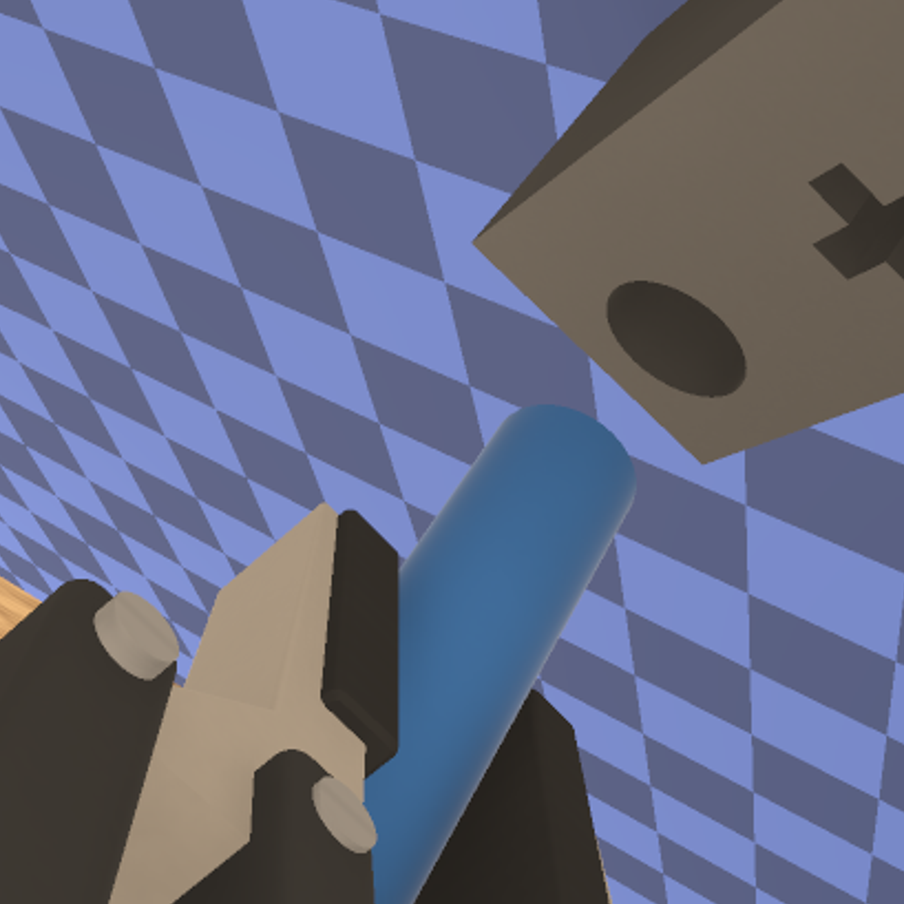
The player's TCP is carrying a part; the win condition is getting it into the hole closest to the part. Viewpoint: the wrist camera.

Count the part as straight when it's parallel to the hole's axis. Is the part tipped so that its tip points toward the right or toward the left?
Its tip points toward the left.
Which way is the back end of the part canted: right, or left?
It's canted right.
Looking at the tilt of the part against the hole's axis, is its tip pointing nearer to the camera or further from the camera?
Further
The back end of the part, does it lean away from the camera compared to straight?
No
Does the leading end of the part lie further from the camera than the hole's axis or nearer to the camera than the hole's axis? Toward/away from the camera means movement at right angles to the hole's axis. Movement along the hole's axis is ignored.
Further
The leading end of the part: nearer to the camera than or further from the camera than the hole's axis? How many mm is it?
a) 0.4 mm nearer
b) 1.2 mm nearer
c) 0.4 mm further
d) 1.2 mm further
d
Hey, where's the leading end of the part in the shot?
(562, 469)
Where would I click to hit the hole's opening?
(674, 340)
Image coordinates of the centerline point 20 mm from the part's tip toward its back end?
(483, 596)
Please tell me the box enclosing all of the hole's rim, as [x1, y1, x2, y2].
[606, 280, 746, 397]
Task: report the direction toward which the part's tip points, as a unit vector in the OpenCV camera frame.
[0.42, -0.55, 0.72]
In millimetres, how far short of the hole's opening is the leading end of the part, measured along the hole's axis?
18.8 mm
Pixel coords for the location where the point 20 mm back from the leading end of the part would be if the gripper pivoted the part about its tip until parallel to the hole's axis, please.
(447, 624)
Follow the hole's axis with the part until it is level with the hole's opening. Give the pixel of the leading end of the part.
(659, 338)
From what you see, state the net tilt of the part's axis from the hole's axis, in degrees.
22
